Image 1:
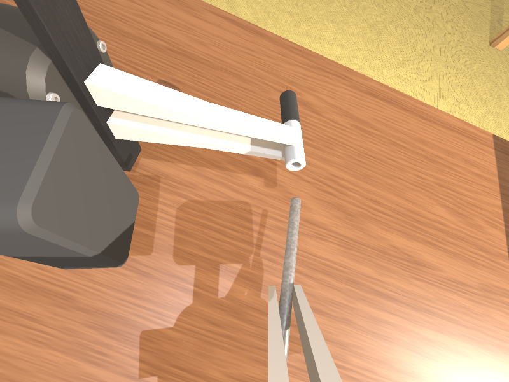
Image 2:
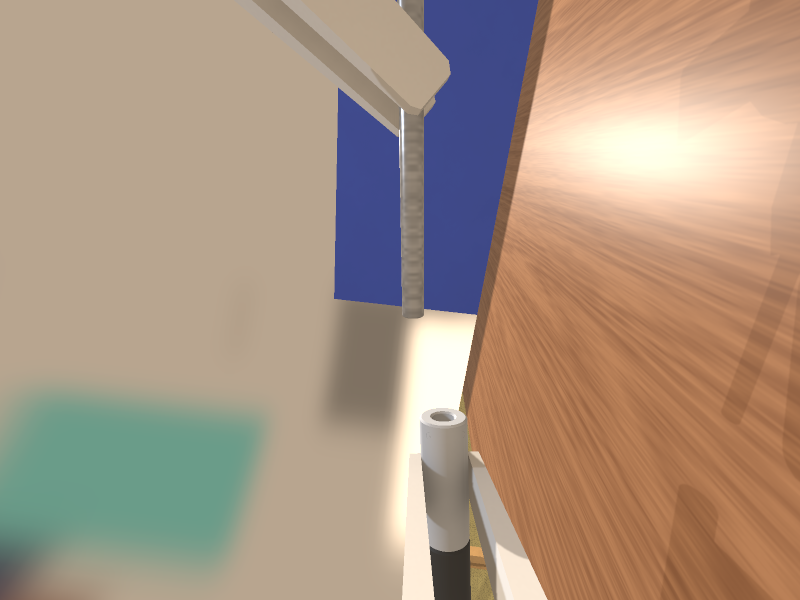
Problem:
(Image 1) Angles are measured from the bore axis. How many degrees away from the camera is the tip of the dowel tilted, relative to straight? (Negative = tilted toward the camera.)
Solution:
3°
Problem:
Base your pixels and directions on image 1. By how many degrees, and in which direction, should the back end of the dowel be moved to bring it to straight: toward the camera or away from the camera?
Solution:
3°, away from the camera
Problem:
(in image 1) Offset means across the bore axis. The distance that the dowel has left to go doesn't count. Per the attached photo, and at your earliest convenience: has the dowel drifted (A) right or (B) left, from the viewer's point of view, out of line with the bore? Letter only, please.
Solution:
B
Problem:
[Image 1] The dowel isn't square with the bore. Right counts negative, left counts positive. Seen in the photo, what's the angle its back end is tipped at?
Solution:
10°
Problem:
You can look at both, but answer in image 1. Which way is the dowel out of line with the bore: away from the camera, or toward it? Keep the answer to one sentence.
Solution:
It is out of line toward the camera.
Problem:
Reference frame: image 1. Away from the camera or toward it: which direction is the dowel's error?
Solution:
Toward the camera.
